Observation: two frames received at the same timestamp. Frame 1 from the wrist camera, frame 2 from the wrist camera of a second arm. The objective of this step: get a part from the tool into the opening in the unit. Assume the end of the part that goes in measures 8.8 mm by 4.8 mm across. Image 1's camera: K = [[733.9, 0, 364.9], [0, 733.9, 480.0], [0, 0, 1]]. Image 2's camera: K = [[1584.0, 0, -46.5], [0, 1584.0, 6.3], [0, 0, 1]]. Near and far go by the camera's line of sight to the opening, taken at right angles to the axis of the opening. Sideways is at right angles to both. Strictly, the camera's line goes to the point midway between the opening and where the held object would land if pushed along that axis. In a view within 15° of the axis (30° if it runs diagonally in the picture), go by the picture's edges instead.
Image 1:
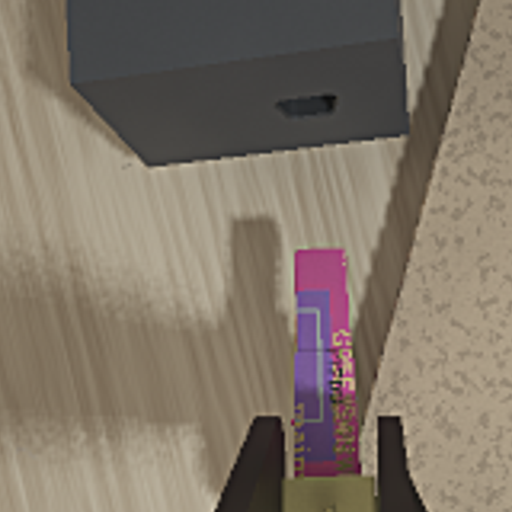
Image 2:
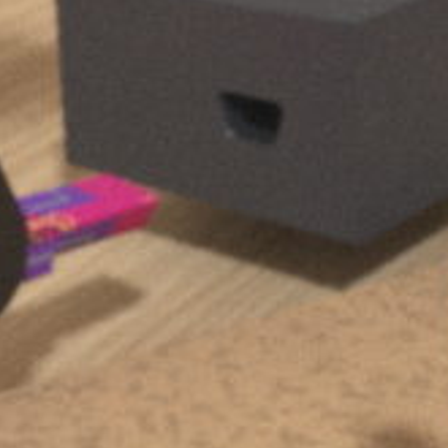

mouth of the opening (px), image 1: [308, 108]
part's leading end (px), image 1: [320, 253]
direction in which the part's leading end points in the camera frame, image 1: [-0.05, -0.99, 0.15]
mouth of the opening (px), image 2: [249, 120]
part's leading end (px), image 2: [132, 201]
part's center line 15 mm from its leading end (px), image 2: [45, 227]
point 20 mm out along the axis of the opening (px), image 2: [149, 165]
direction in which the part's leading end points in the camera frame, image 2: [0.74, -0.11, 0.67]
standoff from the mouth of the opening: 23.3 mm
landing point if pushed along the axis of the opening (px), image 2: [249, 146]
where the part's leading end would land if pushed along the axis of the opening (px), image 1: [312, 119]

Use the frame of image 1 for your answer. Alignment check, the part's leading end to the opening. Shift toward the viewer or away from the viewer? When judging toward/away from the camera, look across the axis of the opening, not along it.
toward

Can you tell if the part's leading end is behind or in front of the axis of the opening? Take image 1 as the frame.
behind

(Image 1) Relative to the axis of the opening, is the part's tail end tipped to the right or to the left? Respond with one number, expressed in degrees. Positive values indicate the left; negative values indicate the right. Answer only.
1

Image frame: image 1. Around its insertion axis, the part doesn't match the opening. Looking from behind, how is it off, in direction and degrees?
Clockwise by 7°

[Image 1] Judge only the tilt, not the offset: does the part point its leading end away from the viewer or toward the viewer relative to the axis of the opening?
away

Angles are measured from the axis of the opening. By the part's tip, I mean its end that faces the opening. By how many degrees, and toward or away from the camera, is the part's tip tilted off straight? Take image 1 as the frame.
7 degrees, away from the camera.

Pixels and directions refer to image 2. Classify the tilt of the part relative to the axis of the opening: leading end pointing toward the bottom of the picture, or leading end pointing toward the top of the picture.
down

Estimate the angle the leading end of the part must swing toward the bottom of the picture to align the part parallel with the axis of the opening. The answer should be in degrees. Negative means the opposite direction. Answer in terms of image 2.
-6
